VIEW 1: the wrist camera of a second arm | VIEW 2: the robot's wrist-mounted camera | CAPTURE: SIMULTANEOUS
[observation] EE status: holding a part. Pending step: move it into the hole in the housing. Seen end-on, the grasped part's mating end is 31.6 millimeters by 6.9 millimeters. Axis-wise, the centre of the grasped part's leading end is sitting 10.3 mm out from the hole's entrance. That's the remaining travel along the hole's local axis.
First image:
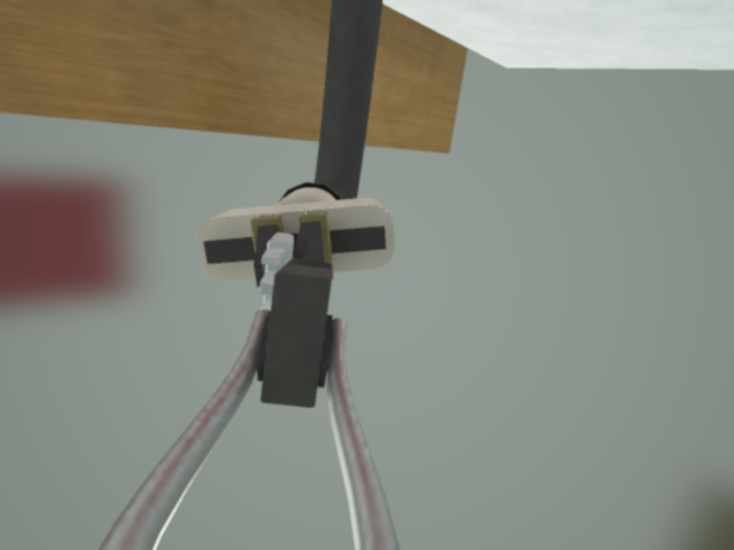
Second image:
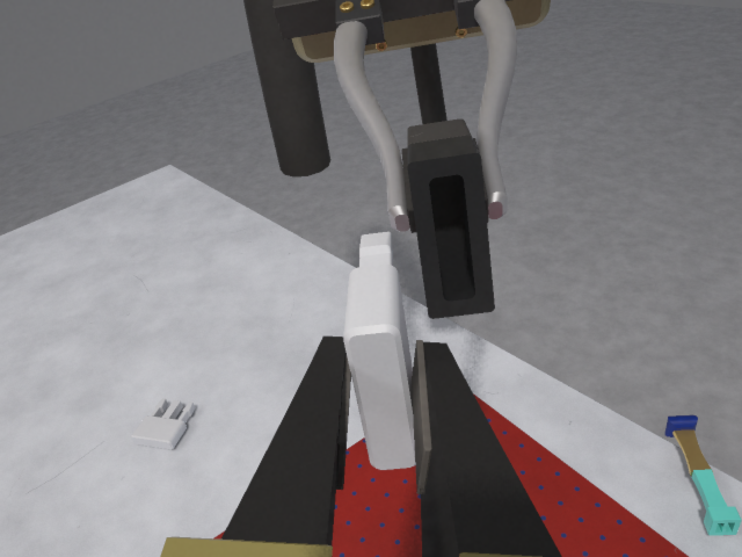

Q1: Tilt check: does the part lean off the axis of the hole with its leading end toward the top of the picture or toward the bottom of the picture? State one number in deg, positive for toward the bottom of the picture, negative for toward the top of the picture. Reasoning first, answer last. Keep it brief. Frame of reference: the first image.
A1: Leading end at [267, 289]
30 mm back along its center line: [278, 271]
If it were straight, that would be at [277, 279]
The difference has a component of 8.1 px toward the top of the picture
At about 1.97 px/mm, that's 8.1 / 1.97 = 4.1 mm
Its back end leans asin(4.1 / 30) = 8° that way, so its leading end points toward the bottom of the picture
Answer: 8
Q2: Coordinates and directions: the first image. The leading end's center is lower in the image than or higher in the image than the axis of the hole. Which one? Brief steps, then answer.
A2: Leading end at [267, 289], hole at [305, 310]
Gap along the axis ≈ 10.3 mm
Pushed straight in, it lands at [263, 293]
Its miss has a component of 17.8 px toward the top of the picture
Scale that way ≈ 2.39 px/mm
Offset = 17.8 / 2.39 = 7.4 mm
Answer: Higher
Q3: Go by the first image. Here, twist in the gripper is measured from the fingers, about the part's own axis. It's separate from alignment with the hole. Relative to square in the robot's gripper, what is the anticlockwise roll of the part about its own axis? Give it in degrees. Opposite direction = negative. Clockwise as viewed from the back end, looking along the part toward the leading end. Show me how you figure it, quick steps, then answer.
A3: Across its leading end, its midline runs from [259, 288] to [275, 290]
Square in the fingers, that would run from [259, 290] to [275, 288]
So it's rolled about 12° anticlockwise
Answer: 12
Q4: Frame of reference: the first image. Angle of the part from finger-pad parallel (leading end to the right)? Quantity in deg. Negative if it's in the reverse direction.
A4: 0
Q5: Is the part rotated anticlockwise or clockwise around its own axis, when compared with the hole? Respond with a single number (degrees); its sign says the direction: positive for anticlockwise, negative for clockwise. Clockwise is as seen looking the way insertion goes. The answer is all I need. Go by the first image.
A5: -1
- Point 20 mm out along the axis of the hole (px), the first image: [308, 301]
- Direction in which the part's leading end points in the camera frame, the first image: [0.04, 0.27, -0.96]
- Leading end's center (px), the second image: [384, 285]
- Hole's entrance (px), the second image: [453, 240]
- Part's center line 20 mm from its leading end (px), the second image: [384, 336]
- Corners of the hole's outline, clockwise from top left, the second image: [428, 178], [463, 173], [476, 298], [444, 301]
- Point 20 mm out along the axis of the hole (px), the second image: [459, 273]
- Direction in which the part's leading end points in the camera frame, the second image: [0.02, -0.53, 0.85]
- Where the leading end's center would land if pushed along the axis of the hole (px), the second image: [385, 268]
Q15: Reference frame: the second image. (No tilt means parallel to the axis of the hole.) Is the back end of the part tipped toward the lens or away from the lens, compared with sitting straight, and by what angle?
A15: Away from the lens, 8°
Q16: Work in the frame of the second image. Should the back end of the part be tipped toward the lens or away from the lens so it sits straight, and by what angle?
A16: Toward the lens, 8°
